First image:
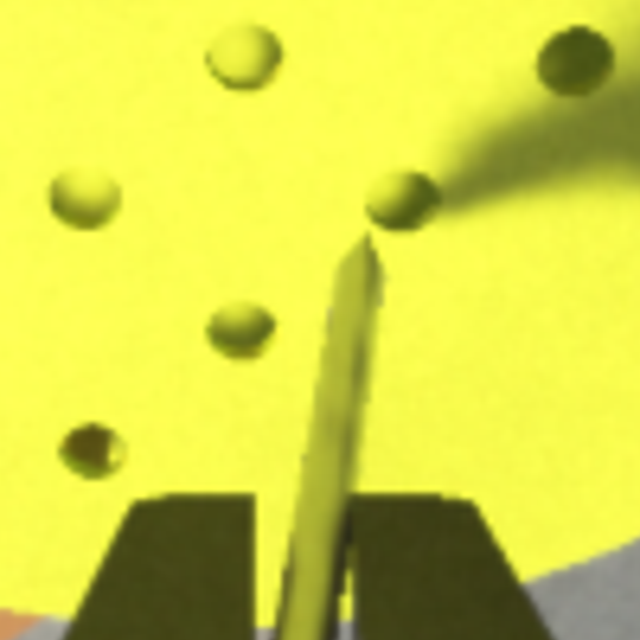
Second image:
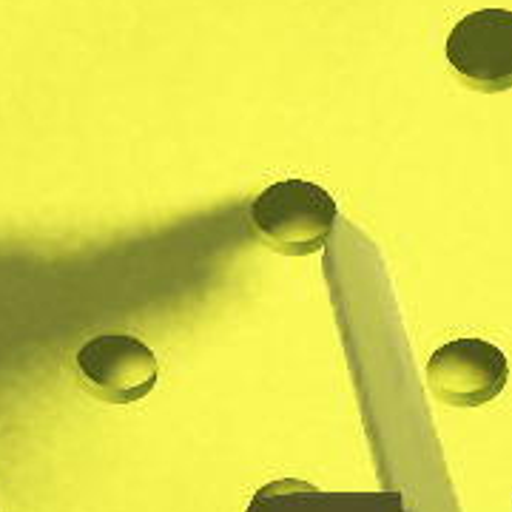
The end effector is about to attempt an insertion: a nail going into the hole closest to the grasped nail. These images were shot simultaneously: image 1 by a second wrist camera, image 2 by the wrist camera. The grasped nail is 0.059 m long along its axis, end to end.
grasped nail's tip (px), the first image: [366, 234]
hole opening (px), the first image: [402, 202]
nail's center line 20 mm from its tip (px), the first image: [343, 385]
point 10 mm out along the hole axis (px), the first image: [410, 271]
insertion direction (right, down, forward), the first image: [0.00, -0.53, 0.85]
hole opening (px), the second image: [294, 218]
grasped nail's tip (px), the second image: [338, 215]
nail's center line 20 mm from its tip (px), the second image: [387, 386]
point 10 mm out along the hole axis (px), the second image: [294, 297]
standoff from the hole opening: 0.23 cm
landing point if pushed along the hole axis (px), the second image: [337, 198]
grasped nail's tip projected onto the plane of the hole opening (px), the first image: [364, 218]
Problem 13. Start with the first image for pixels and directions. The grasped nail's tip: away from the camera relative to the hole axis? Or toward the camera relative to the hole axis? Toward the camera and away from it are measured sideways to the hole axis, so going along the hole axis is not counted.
away
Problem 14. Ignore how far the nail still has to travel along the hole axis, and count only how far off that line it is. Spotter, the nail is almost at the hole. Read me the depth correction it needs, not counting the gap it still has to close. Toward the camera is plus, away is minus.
+1.2 mm
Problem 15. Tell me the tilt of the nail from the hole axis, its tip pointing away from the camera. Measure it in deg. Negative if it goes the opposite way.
1
